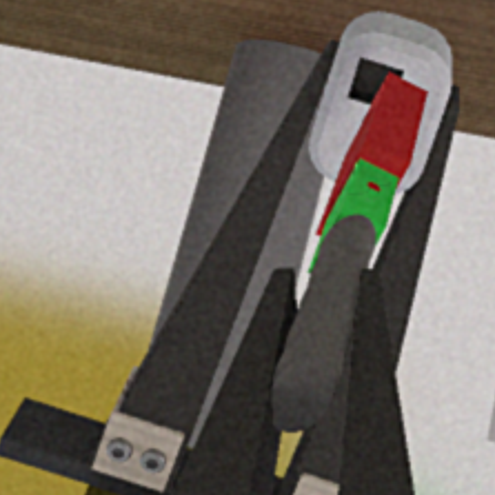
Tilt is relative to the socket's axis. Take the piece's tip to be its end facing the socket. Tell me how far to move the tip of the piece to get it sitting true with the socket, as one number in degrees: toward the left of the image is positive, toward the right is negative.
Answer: 4°
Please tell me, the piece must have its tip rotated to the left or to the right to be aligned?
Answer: To the left.
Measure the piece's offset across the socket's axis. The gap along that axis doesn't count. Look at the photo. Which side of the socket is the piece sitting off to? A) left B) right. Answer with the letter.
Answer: B
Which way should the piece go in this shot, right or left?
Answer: It should go left.
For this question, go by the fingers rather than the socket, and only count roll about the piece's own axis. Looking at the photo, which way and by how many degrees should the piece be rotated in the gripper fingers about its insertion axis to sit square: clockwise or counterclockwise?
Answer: counterclockwise, 26°
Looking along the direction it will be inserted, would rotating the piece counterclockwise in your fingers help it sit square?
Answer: Yes
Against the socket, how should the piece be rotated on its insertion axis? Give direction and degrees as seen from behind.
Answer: Anticlockwise 9°
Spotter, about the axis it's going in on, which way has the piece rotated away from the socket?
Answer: Clockwise
